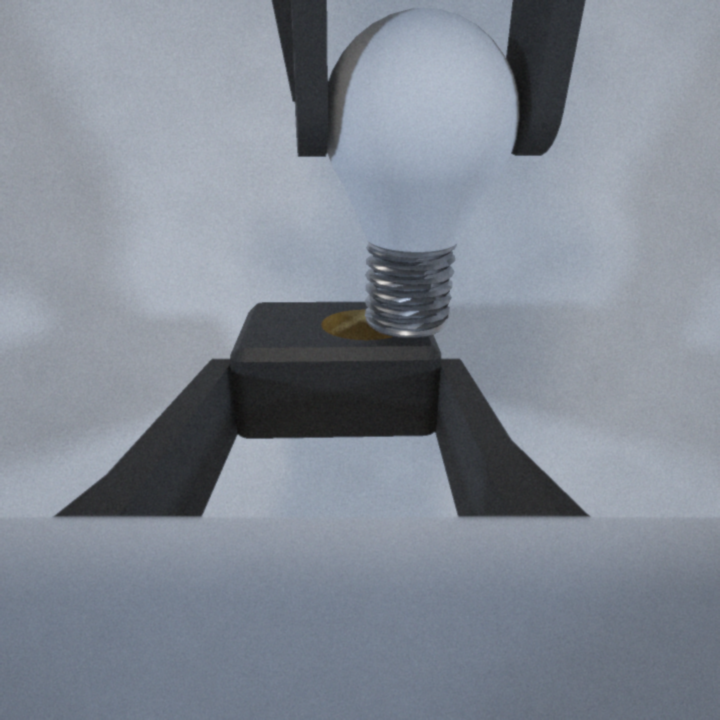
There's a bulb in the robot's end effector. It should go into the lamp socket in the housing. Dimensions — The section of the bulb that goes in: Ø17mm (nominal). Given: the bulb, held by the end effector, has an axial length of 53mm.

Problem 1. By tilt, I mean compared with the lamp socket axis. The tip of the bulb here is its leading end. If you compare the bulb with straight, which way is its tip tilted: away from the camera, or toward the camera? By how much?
Away from the camera, 5 degrees
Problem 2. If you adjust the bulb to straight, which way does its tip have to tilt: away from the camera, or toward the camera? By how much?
Toward the camera, 5 degrees
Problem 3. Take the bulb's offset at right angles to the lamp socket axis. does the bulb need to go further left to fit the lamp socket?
yes
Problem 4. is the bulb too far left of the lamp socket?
no
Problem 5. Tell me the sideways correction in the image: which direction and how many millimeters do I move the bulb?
Left, 8.5 mm
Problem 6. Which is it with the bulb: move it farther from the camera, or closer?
Move it farther from the camera, 4.4 mm.
